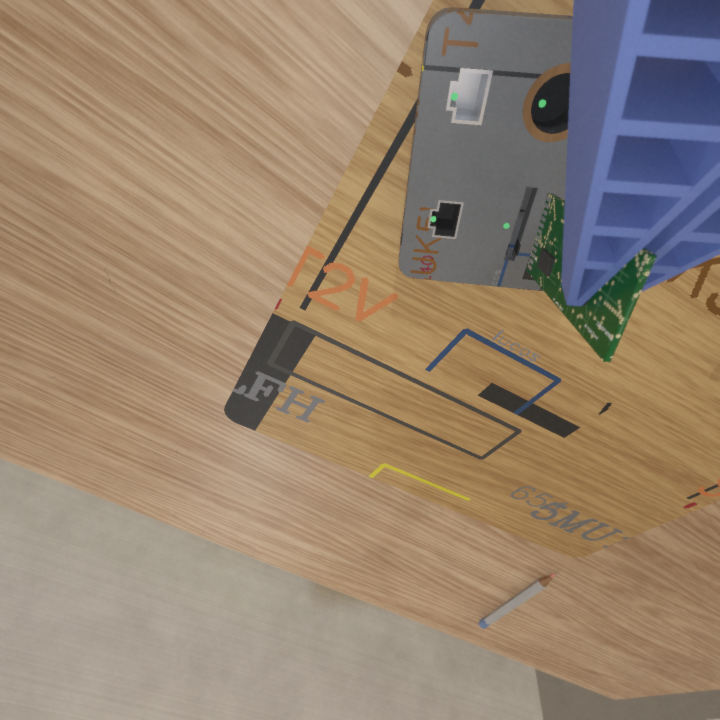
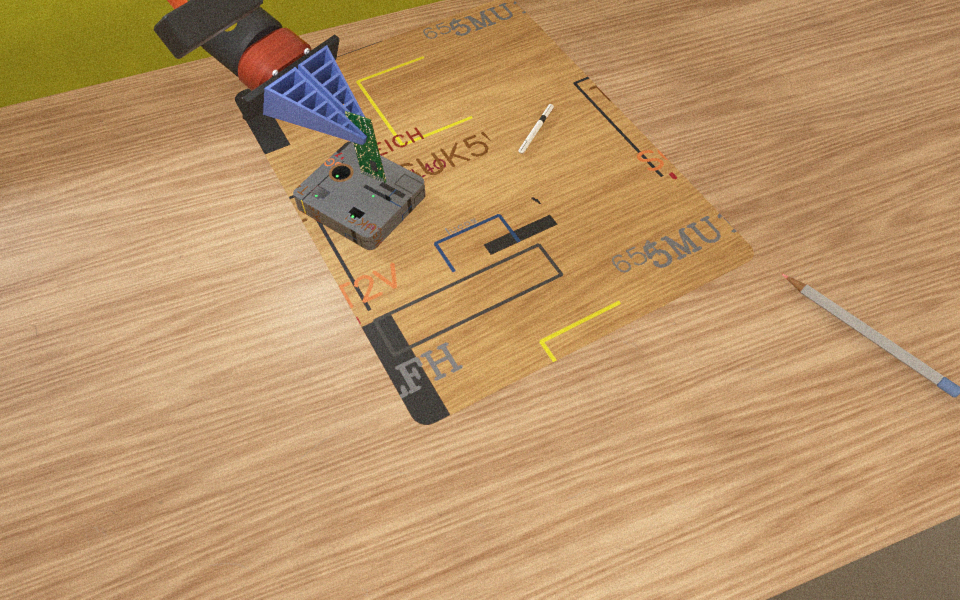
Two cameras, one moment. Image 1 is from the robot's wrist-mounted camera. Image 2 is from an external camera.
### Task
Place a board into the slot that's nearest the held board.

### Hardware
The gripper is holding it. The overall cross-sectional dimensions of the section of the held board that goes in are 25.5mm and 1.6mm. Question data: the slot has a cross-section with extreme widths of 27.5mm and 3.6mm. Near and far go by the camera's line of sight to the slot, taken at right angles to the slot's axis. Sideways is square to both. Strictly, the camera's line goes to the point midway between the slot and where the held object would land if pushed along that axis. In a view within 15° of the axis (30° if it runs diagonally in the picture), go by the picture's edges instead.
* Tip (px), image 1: (538, 233)
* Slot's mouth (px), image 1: (520, 226)
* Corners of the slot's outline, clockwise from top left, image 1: (527, 187), (538, 188), (514, 261), (504, 260)
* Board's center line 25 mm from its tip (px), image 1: (568, 259)
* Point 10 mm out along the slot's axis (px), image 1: (525, 239)
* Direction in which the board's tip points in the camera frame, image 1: [0.02, -0.54, 0.84]
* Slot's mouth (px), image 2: (377, 192)
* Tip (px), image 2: (374, 178)
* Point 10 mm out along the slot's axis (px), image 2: (375, 184)
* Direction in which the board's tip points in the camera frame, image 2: [0.11, 0.68, 0.73]
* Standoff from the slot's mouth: 12 mm
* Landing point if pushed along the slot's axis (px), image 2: (375, 188)
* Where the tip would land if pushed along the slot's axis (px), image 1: (531, 217)
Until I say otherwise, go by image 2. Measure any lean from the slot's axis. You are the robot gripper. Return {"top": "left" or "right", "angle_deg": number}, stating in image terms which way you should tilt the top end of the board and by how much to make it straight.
{"top": "right", "angle_deg": 3.7}
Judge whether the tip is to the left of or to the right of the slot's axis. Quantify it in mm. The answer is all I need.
1 mm left
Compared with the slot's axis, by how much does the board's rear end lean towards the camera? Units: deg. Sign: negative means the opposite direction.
-10.4
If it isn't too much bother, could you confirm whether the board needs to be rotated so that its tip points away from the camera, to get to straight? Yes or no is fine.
Yes
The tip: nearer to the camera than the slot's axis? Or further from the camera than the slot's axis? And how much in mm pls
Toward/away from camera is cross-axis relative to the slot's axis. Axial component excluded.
5 mm further
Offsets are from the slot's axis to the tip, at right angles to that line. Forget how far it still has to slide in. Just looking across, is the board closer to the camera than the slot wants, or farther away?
farther away
